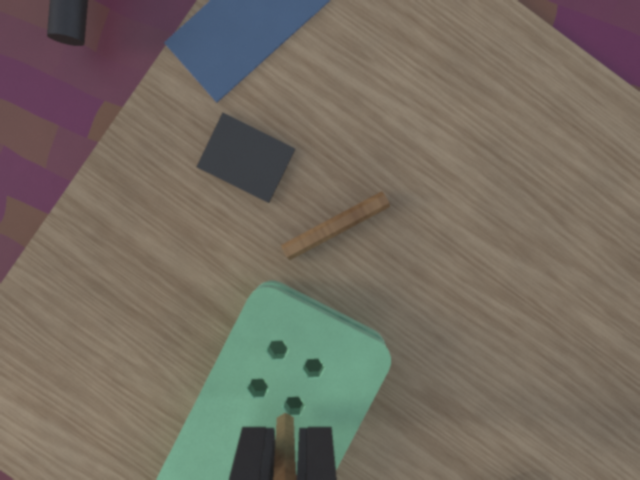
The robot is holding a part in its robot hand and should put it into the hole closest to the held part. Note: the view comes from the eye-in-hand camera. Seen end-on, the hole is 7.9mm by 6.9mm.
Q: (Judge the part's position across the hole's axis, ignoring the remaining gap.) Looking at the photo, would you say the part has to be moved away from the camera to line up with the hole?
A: No
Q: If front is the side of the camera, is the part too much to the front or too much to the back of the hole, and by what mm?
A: Too much to the back, 3.4 mm.
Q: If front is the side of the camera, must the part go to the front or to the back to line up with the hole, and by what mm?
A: To the front, 3.4 mm.
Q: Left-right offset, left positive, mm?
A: 2.0 mm
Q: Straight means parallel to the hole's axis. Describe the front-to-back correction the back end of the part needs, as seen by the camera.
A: Leaning away from the camera
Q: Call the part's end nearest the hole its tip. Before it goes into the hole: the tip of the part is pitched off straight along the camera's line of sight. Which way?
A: Away from the lens
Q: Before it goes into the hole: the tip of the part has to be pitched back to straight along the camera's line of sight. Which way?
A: Toward the lens
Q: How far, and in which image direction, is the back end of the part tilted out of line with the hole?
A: 4° to the right
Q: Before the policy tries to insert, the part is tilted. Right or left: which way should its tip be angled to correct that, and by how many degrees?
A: Right, 4 degrees
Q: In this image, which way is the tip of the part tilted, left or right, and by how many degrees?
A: Left, 4 degrees
